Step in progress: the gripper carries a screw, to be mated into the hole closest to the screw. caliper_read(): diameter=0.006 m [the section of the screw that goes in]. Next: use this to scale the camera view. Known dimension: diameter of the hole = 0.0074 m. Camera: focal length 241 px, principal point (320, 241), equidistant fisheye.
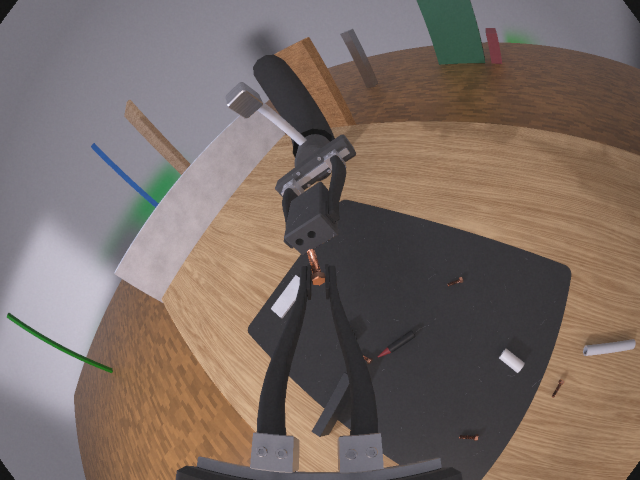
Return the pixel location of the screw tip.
(310, 251)
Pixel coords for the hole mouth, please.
(311, 234)
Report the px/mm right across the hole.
1.2
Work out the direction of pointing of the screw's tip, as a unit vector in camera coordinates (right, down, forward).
[-0.22, -0.70, 0.68]
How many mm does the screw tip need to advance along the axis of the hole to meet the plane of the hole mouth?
23.1 mm
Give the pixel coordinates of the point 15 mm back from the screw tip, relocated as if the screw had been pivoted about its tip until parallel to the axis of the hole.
(310, 265)
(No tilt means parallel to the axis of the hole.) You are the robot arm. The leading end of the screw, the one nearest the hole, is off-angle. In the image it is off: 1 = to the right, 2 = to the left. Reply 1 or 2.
2
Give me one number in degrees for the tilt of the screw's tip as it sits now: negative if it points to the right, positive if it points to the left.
+13°
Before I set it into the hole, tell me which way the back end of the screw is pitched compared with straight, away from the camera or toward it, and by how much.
Away from the camera by 6°
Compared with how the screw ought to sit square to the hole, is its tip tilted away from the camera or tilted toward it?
Toward it
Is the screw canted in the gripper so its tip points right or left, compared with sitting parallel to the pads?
Left
